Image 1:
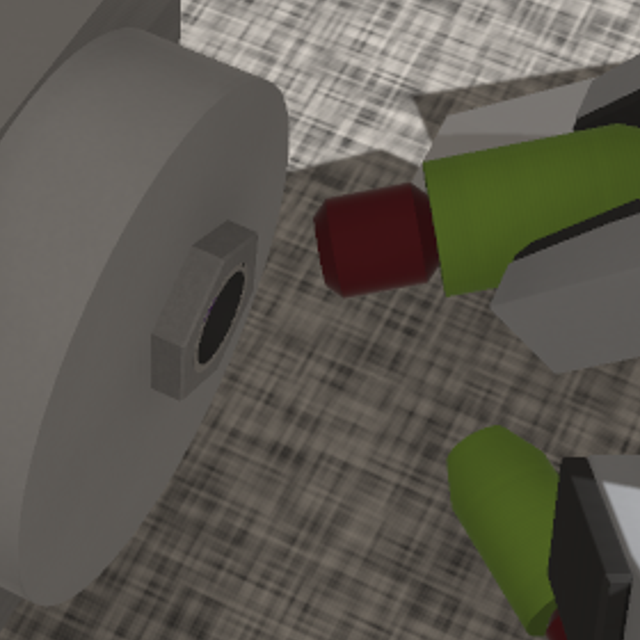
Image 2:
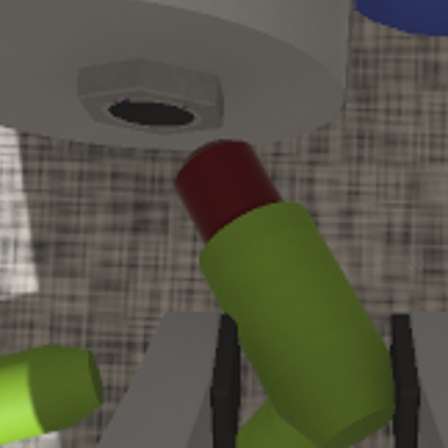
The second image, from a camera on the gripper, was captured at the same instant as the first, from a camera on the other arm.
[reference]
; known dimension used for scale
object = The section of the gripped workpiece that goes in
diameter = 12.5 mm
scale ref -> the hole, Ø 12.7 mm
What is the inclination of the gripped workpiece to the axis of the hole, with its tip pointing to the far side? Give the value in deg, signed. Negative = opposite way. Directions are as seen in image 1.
-8
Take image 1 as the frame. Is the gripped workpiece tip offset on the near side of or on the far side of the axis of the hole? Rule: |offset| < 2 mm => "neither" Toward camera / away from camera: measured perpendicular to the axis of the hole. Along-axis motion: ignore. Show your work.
Image 1: tip at (319, 251), hole at (221, 317)
Image 2: tip at (209, 159), hole at (151, 114)
Let g be the gap along the axis, d the offset away from image 1's camera, and s the offset downward in image 1
s ≈ -12.3 mm
In image 1 it looks 7.8 mm out along the axis: 0.97 g + 0.24 d + 0.01 s = 7.8
In image 2 it looks 8.4 mm across the axis (right is positive): 0.71 d - 0.7 s = 8.4
Solving: g = 8.2 mm, d = -0.3 mm
=> neither
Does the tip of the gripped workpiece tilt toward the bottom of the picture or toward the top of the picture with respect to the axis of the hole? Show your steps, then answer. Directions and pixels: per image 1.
Tip at (319, 251)
30 mm back along its center line: (566, 204)
If it were straight, that would be at (548, 348)
The difference has a component of 141.8 px toward the top of the picture
At about 8.53 px/mm, that's 141.8 / 8.53 = 16.6 mm
Its rear end leans asin(16.6 / 30) = 34° that way, so its tip points toward the bottom of the picture
=> down
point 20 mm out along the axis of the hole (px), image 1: (367, 382)
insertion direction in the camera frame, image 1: [-0.89, -0.41, 0.22]
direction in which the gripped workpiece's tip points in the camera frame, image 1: [-0.98, 0.17, 0.14]
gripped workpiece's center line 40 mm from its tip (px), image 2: (344, 402)
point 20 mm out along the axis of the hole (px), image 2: (141, 248)
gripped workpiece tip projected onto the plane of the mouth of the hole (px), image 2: (213, 102)
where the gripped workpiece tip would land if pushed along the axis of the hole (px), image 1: (259, 225)
